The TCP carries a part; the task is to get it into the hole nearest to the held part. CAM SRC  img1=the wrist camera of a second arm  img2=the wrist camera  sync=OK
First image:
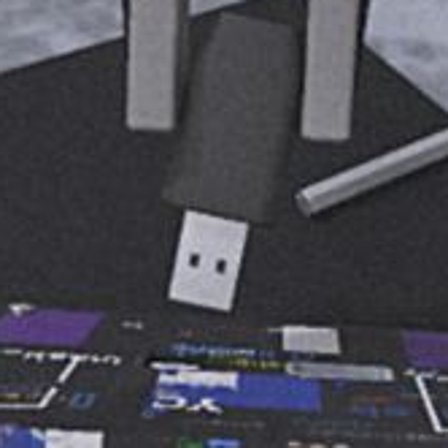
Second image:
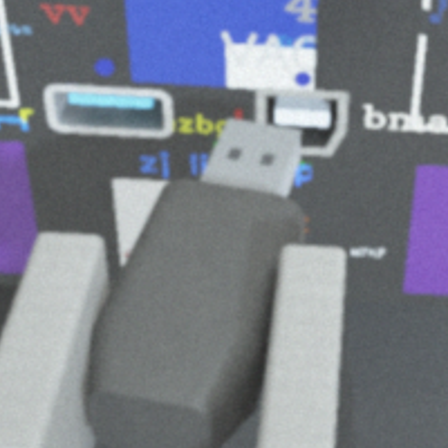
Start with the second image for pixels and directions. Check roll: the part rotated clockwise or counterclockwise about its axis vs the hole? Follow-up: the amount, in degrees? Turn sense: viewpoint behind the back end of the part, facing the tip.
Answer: 0 deg

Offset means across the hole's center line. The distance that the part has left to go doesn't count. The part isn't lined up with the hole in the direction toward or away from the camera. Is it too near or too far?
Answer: Too near

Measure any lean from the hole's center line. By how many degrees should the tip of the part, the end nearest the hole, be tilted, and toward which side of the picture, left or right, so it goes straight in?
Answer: 9° to the left

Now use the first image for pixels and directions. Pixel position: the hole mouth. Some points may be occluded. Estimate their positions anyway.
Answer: (175, 361)

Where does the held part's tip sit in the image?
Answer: (200, 300)

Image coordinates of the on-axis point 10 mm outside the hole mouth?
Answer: (178, 289)

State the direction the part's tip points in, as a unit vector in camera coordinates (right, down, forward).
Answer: [-0.22, 0.95, 0.22]

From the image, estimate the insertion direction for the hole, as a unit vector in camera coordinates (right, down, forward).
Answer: [-0.06, 0.98, 0.21]

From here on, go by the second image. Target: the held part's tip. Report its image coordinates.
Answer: (265, 148)

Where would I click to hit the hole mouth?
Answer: (301, 122)

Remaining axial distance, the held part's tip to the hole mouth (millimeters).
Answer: 9.6 mm

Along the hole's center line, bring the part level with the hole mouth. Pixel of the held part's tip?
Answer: (273, 94)

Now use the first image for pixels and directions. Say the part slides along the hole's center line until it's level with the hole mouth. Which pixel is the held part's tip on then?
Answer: (197, 370)

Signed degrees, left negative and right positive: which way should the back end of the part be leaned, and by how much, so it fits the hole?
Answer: -9°
